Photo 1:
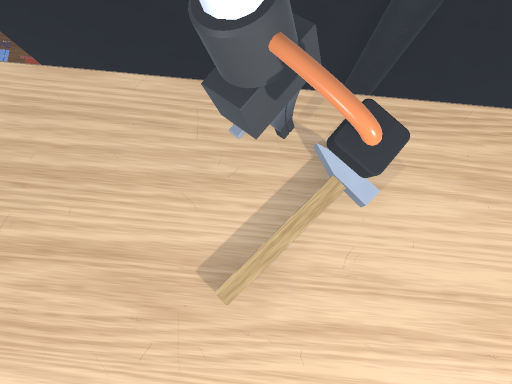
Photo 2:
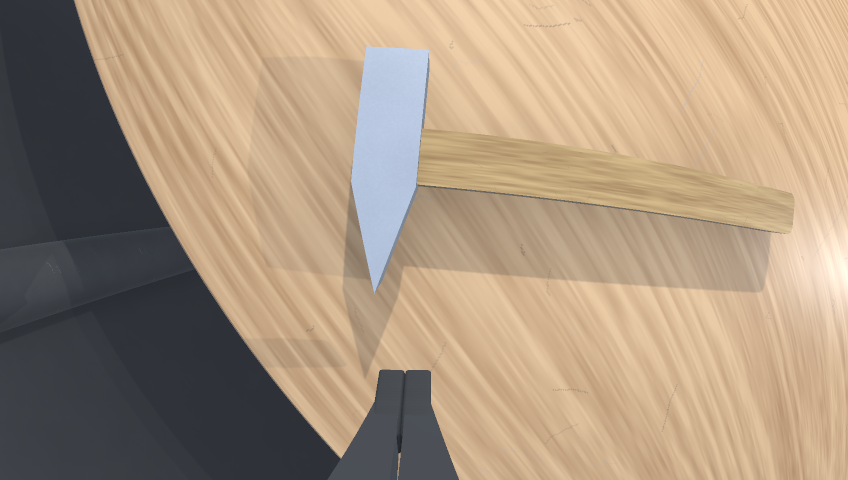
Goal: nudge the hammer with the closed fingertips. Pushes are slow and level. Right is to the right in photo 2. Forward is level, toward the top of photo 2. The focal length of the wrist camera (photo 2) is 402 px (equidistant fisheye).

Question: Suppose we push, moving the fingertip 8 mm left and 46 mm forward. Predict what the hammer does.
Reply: It slides, and turns clockwise by about 10° (seen from above).

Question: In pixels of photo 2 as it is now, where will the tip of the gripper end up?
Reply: (382, 256)

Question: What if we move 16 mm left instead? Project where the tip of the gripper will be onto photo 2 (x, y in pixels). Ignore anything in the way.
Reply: (362, 378)
